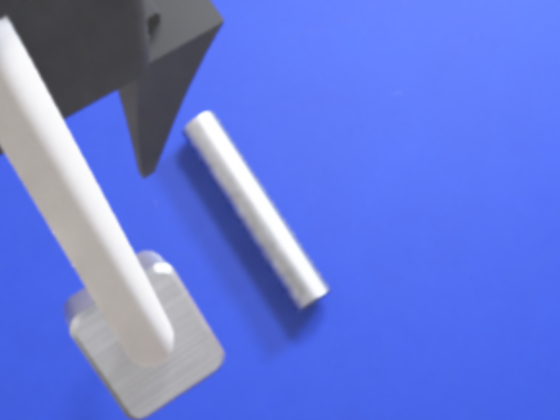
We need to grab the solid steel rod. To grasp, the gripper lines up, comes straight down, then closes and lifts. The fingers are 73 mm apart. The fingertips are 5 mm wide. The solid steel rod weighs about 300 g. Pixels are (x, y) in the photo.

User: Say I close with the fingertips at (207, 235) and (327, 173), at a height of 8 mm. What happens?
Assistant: It's held firmly, and lifts cleanly.
